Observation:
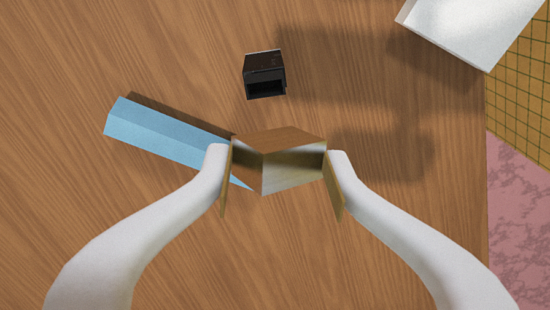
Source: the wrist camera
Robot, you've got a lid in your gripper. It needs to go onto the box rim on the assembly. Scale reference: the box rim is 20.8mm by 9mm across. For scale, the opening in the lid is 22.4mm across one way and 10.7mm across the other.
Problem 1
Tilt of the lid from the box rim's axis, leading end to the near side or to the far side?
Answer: Far side

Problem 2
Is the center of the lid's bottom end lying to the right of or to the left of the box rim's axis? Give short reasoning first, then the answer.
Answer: Leading end at [261, 148], box rim at [265, 89]
Gap along the axis ≈ 62.8 mm
Pushed straight on, it lands at [261, 94]
Its miss has a component of 3.8 px left
Scale that way ≈ 1.92 px/mm
Offset = 3.8 / 1.92 = 2.0 mm
Final answer: Left

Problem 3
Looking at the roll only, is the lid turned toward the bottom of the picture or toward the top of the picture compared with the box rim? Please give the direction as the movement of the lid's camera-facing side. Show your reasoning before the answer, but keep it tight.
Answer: Across its leading end, its midline runs from [261, 166] to [262, 130]
Matched to the box rim, that would run from [264, 165] to [258, 131]
So it's rolled about 13° toward the top of the picture
Final answer: Up

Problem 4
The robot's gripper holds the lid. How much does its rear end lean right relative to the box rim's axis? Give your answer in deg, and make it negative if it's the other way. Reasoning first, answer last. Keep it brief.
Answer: Leading end at [261, 148]
10 mm back along its center line: [278, 157]
If it were straight, that would be at [262, 162]
The difference has a component of 16.6 px right
At about 2.99 px/mm, that's 16.6 / 2.99 = 5.6 mm
Its rear end leans asin(5.6 / 10) = 34° that way, so its leading end points left
Final answer: 34

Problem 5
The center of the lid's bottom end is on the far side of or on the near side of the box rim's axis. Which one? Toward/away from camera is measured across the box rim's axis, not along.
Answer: Far side

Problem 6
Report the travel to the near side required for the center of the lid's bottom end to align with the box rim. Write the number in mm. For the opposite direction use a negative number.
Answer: 2.7

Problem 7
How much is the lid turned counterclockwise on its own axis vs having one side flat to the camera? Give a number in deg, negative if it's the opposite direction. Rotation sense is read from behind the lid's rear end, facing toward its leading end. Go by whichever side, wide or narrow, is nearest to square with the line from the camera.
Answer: 33

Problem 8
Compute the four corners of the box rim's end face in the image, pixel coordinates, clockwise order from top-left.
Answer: [243, 83], [283, 77], [286, 94], [247, 100]

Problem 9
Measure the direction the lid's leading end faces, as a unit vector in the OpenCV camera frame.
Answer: [-0.59, -0.32, 0.74]

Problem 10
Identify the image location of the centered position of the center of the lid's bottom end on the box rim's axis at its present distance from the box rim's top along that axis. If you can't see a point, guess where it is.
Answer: [267, 141]

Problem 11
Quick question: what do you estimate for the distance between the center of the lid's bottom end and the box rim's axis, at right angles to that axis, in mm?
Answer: 3.3 mm
